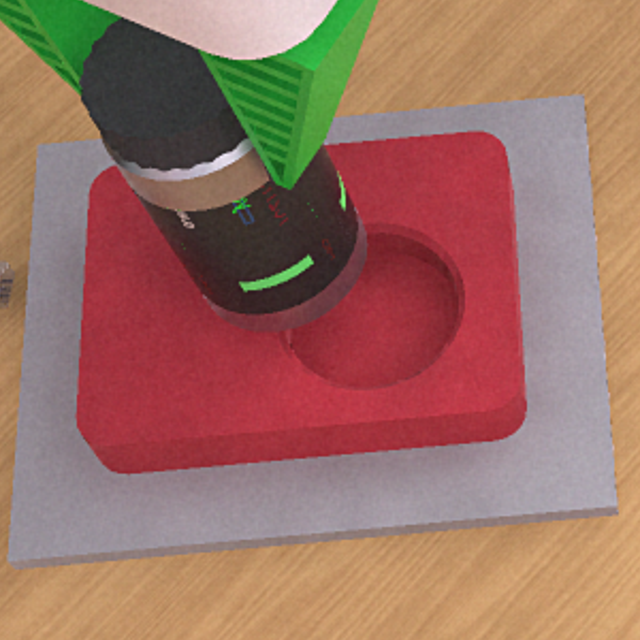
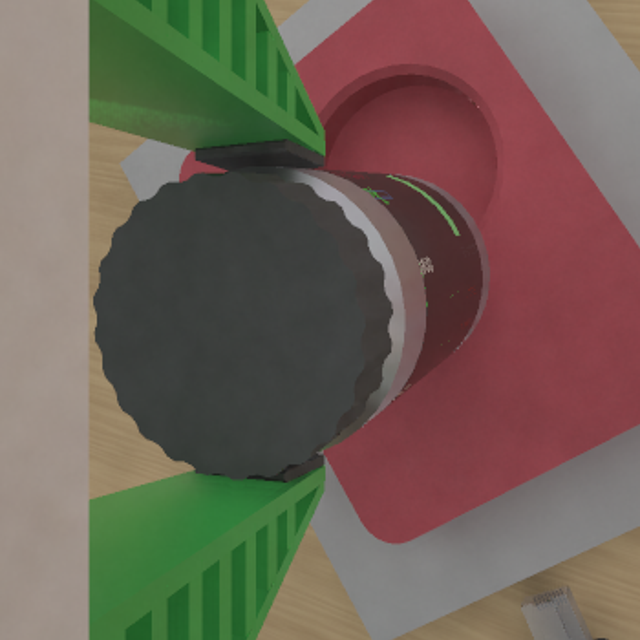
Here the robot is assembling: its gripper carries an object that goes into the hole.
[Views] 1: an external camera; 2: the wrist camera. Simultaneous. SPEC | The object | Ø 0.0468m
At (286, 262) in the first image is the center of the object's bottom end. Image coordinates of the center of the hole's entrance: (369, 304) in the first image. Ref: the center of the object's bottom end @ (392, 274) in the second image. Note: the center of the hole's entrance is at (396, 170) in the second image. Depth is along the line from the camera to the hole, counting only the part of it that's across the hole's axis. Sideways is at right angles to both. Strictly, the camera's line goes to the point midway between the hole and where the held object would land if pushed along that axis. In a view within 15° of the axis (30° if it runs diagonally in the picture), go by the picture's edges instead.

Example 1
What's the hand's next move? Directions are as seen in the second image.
Swing the object's back end 7 degrees up in the image and 3 degrees away from the camera, pivoting on its leading end. Shift the object 24 mm up in the image and 9 mm away from the camera. Then guide it straight in.
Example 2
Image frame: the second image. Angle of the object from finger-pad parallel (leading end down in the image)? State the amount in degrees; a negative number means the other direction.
-8
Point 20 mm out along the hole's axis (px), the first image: (356, 266)
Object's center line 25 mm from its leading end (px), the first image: (254, 208)
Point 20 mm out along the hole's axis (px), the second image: (368, 155)
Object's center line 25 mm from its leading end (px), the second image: (356, 285)
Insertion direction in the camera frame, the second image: [0.42, 0.00, 0.91]
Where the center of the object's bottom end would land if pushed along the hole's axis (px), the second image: (397, 274)
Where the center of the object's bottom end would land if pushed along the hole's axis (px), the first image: (289, 270)
